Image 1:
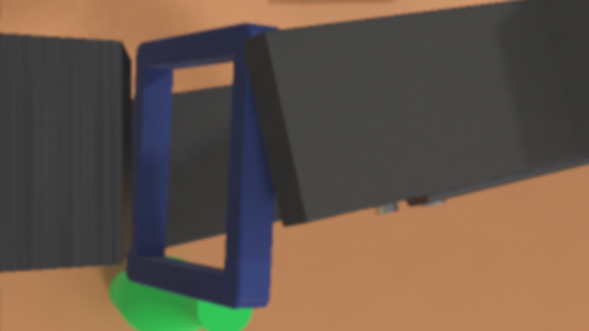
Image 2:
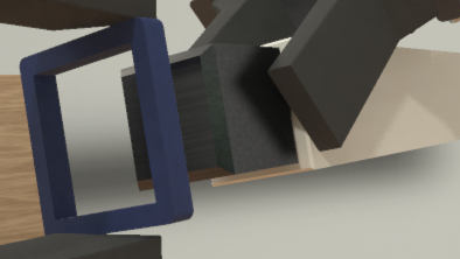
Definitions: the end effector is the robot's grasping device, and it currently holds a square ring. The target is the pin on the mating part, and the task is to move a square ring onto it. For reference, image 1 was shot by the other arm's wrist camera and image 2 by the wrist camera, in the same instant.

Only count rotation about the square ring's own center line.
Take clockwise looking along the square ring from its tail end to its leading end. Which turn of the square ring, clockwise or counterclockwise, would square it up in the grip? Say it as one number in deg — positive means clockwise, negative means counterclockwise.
8
